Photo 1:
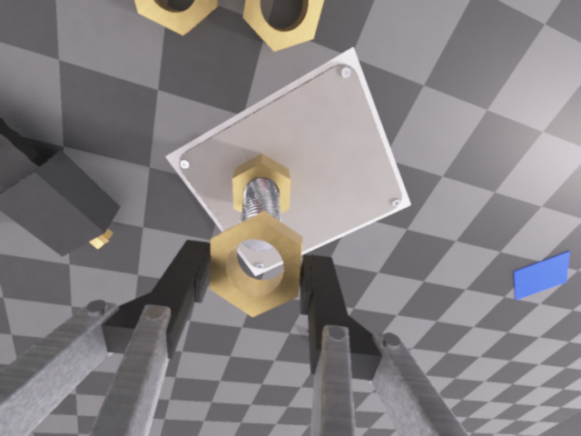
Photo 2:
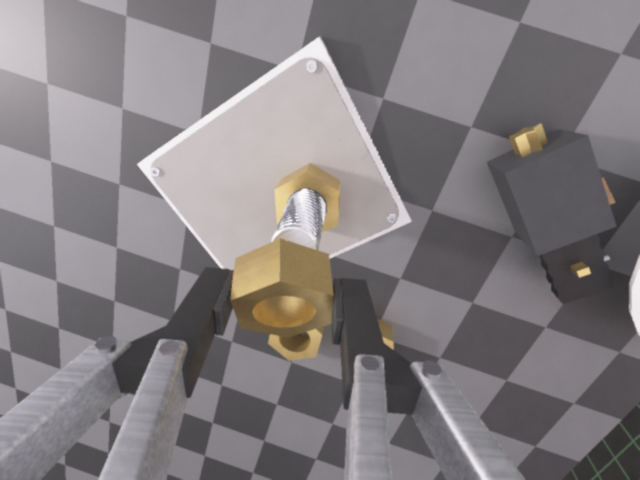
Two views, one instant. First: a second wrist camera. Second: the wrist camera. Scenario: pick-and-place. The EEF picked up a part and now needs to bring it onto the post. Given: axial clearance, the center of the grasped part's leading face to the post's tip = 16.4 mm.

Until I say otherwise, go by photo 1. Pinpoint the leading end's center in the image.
(262, 255)

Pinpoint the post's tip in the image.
(260, 234)

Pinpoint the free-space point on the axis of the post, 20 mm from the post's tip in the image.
(259, 261)

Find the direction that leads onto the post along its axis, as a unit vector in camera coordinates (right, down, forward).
[-0.05, -0.50, 0.86]

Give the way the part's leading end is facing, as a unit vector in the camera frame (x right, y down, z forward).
[0.09, -0.16, 0.98]

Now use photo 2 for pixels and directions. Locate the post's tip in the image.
(294, 248)

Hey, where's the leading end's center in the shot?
(284, 271)

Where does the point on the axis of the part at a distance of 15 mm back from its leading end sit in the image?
(284, 307)

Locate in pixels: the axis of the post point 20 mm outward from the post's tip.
(285, 276)

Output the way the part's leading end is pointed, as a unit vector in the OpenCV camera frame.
[-0.05, -0.77, 0.64]

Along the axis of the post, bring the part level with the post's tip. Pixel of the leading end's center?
(291, 249)

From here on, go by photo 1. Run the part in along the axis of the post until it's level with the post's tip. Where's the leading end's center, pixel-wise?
(262, 234)

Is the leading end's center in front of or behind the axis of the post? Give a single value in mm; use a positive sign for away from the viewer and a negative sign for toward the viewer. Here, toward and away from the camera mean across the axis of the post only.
-0.1

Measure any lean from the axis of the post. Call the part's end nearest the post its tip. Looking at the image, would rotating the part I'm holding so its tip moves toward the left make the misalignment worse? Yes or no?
No

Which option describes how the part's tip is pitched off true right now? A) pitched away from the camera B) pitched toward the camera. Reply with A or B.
A

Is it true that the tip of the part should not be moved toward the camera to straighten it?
No

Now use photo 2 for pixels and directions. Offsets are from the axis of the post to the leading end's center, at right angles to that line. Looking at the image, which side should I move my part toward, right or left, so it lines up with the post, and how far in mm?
Right, 0.9 mm

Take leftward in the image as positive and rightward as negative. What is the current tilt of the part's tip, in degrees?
14.1°
